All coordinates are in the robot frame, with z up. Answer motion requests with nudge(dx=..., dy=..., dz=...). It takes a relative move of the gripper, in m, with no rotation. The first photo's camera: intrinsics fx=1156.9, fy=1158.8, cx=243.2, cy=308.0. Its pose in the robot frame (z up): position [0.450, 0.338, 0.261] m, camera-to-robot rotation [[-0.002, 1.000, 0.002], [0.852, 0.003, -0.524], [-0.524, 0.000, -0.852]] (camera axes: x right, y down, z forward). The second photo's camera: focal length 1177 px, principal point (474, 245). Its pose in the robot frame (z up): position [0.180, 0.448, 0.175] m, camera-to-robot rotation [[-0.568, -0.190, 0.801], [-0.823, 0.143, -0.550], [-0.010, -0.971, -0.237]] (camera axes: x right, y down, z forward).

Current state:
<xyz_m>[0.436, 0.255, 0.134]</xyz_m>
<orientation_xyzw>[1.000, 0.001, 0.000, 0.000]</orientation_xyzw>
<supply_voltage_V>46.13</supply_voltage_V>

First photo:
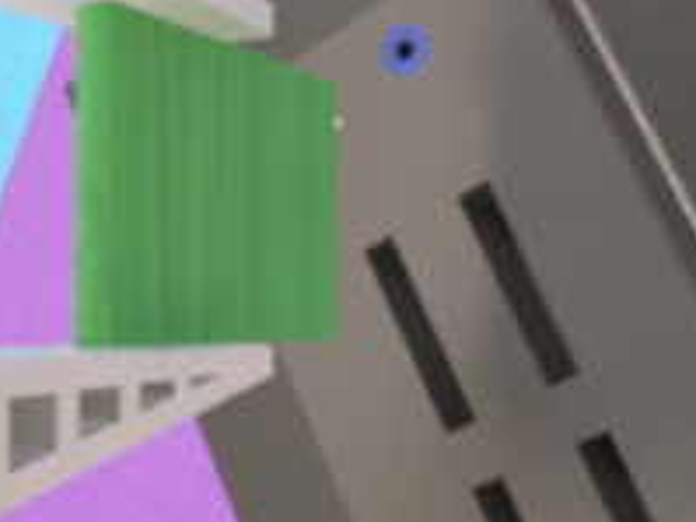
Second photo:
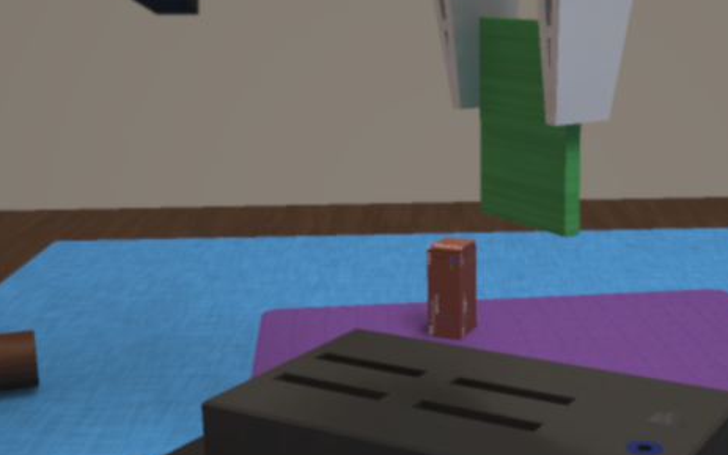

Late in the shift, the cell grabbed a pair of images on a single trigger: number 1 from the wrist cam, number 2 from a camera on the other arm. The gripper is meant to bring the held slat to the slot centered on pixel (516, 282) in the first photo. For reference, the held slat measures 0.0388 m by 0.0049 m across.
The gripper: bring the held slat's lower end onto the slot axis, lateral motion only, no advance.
nudge(dx=0.010, dy=0.012, dz=0.000)
